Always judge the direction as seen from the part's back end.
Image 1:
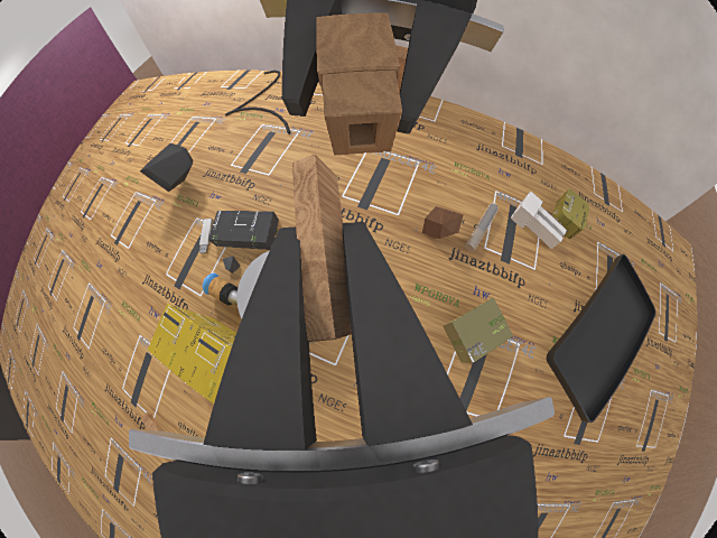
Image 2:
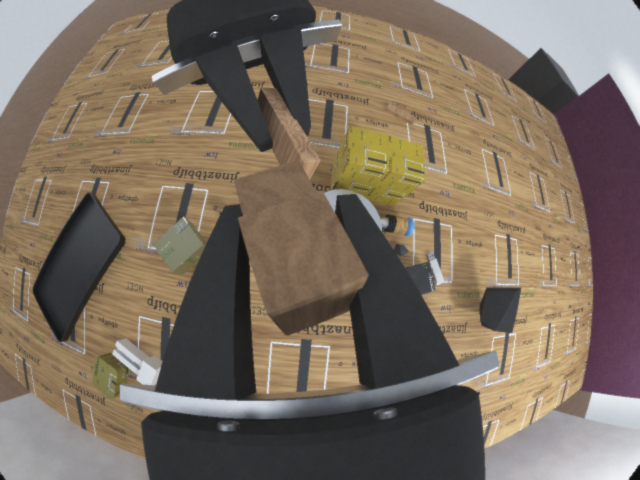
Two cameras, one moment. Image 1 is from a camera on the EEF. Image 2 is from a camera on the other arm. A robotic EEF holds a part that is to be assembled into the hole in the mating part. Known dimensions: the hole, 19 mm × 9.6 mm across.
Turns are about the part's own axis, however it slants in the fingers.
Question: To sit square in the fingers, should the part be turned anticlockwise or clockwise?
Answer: clockwise
